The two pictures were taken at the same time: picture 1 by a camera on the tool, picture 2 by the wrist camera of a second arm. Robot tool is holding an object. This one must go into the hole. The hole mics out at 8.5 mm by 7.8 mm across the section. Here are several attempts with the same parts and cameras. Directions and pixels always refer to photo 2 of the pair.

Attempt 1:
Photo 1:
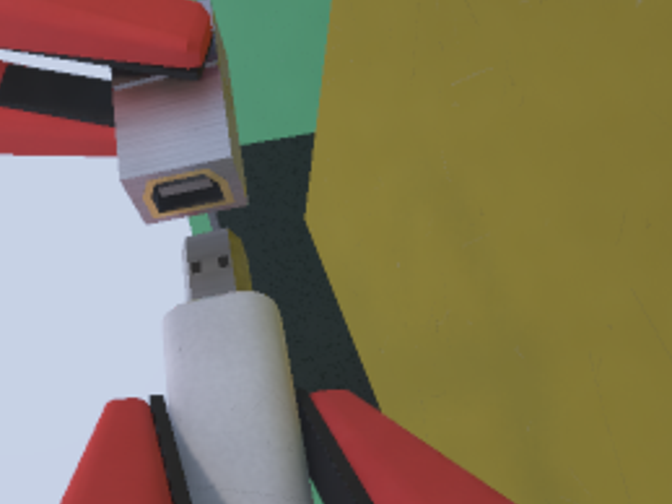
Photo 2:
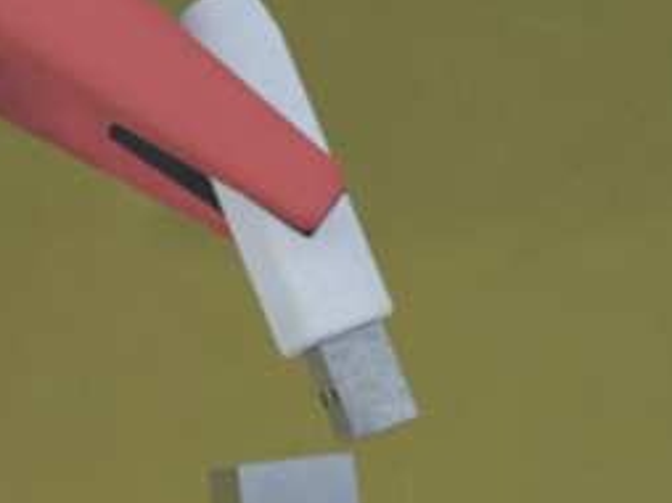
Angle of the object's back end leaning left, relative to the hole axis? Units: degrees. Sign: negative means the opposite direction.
14.5
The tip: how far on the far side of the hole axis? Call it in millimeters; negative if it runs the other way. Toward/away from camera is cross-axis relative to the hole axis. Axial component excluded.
5
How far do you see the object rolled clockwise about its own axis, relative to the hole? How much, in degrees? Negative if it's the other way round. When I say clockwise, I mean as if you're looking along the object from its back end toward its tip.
-0.6
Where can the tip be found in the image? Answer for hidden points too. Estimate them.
(376, 431)
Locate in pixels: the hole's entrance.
(276, 461)

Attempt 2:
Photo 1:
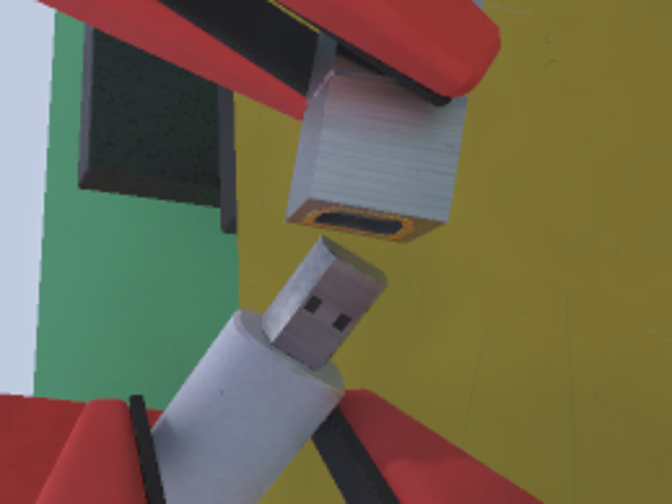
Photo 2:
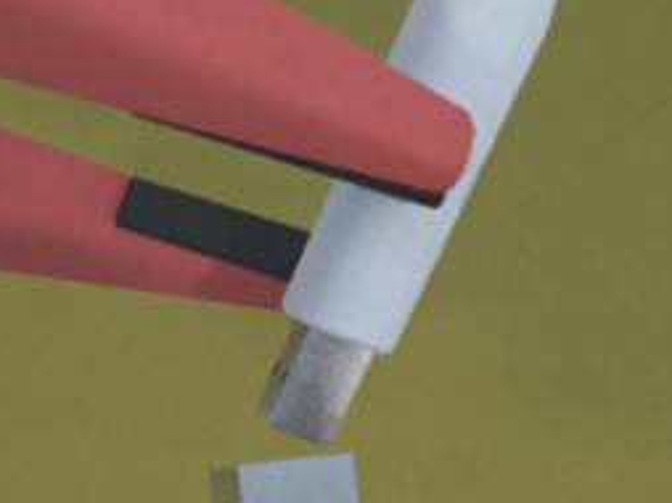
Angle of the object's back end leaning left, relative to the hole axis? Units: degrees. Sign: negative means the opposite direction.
-30.3
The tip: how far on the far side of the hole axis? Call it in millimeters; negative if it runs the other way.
2
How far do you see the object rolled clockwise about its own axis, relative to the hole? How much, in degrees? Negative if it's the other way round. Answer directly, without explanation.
0.0
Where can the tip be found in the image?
(288, 427)
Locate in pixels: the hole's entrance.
(276, 461)

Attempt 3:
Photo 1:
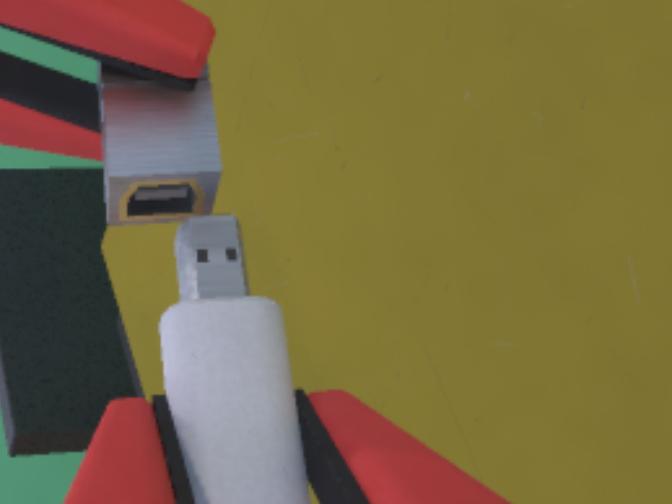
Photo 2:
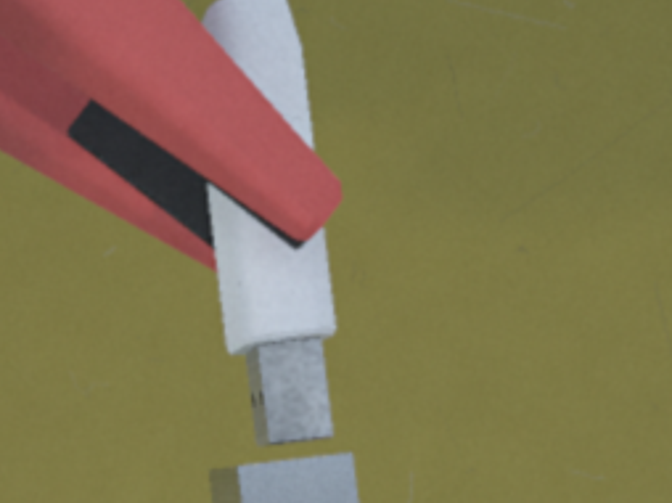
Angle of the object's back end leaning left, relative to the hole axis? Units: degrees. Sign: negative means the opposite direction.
0.0
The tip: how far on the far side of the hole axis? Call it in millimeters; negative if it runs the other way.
7
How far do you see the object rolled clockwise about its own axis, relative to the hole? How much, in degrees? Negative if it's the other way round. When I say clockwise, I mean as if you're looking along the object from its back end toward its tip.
0.5
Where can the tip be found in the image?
(292, 442)
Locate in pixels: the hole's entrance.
(276, 461)
